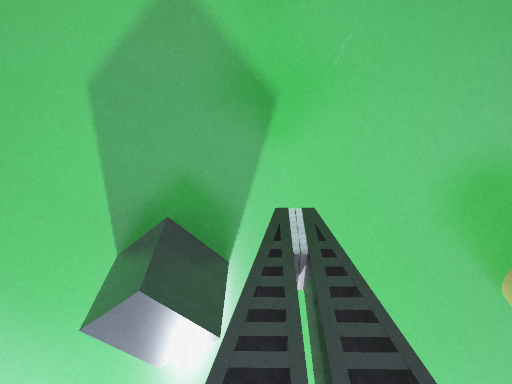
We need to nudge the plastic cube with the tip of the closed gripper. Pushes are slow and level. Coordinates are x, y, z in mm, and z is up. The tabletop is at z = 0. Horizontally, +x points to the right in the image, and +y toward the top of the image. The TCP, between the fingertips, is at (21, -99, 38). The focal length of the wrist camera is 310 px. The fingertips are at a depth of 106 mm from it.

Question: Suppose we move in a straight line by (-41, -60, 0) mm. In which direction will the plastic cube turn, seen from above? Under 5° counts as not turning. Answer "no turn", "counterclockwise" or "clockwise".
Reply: clockwise

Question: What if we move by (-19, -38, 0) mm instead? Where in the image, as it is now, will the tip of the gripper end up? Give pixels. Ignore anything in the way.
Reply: (240, 294)

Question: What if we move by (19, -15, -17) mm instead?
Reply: (334, 227)

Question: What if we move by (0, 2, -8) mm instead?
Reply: (292, 208)
